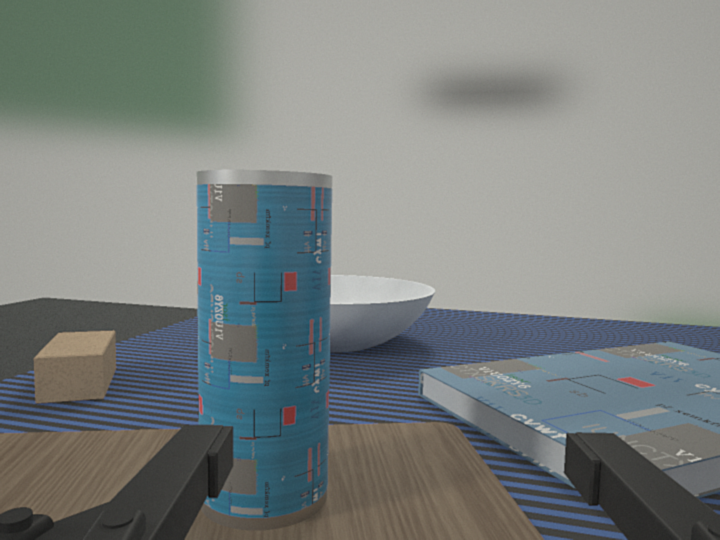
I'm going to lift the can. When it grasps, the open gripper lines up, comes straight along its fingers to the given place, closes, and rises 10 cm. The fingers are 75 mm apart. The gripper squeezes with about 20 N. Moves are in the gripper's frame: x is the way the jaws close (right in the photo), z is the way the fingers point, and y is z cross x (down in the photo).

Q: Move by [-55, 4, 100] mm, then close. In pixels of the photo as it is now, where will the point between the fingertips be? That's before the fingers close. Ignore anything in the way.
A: [244, 350]

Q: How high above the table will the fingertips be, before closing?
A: 63 mm

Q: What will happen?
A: It's held firmly, and lifts cleanly.
